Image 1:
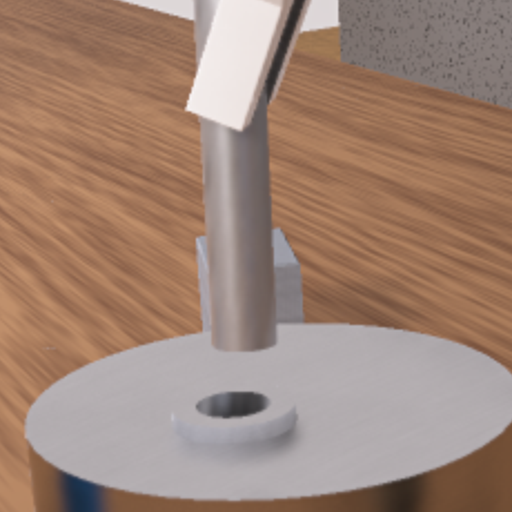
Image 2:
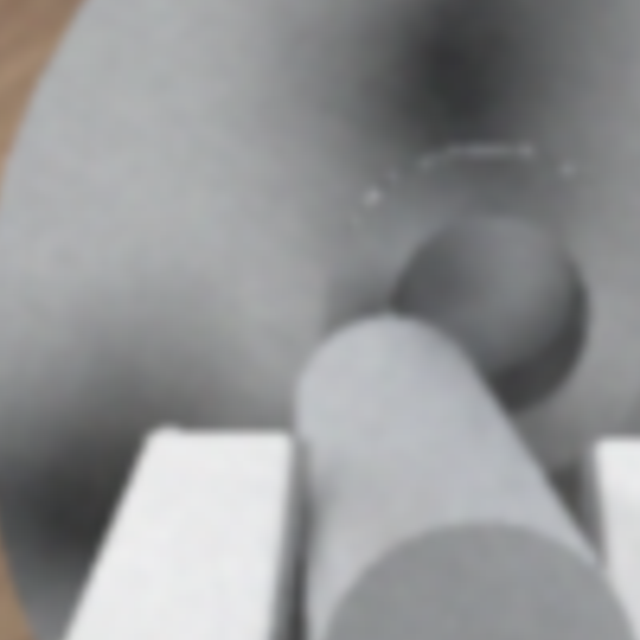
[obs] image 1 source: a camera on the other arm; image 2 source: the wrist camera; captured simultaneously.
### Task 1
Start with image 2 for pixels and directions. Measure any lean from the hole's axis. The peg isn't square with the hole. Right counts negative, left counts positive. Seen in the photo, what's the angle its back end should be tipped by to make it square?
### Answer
4.1°
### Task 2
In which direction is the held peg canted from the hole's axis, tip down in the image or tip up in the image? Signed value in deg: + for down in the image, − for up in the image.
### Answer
-0.2
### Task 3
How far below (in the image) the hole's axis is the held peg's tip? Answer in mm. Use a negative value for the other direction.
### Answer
4
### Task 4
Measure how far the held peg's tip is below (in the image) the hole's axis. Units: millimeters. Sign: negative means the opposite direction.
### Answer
4
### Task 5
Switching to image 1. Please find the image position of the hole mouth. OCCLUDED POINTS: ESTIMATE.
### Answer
(233,404)
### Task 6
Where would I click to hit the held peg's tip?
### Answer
(244,343)
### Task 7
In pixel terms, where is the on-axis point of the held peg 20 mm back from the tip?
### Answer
(238,221)
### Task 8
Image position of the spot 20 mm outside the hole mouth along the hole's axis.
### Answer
(224,290)
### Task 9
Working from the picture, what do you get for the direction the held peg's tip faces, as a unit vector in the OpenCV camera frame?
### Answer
[0.08, 0.95, 0.29]
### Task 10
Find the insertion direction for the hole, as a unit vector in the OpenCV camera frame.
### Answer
[0.10, 0.93, 0.36]
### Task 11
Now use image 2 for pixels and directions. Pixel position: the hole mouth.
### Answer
(490,316)
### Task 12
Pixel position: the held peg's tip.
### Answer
(389,410)
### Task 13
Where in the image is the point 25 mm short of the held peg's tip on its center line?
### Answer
(413,485)
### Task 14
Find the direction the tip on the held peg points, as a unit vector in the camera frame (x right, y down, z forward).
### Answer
[-0.09, -0.05, 0.99]
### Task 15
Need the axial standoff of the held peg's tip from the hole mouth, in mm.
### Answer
13
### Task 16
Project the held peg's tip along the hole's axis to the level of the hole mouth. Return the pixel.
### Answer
(394,381)
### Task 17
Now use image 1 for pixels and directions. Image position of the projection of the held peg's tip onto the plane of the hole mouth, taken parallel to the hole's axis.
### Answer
(249,417)
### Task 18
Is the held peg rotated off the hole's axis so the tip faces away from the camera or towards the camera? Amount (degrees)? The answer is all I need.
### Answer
4.0 deg towards
